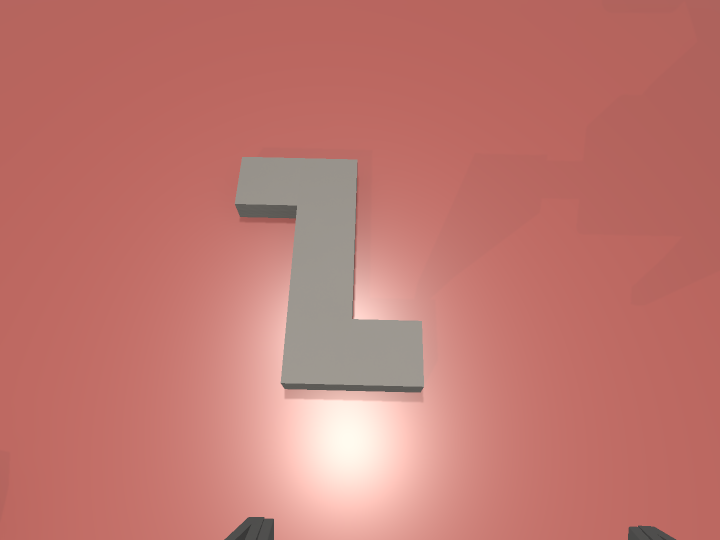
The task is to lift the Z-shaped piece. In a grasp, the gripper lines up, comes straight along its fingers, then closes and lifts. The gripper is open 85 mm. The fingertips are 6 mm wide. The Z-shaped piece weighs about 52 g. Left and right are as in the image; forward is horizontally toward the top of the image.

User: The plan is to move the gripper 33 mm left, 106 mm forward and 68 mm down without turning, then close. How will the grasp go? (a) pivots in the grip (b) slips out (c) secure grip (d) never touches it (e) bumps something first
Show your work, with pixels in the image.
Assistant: Open fingertips: (242, 260) and (427, 264)
Their height above the table: 8 mm
Way in: clear.
The fingers overlap it by 6 mm from their tips.
Width at the pads: 27 mm
Once gripped, the pads press on it head-on.
Weight: about 52 g
Center of mass: (323, 264)
The pads can hold that.
Answer: c

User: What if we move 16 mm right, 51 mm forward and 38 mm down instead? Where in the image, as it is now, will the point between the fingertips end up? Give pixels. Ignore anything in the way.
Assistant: (465, 362)

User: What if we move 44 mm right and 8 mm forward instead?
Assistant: (623, 494)

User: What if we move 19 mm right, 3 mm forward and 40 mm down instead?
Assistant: (488, 514)

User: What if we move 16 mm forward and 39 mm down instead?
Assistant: (426, 470)
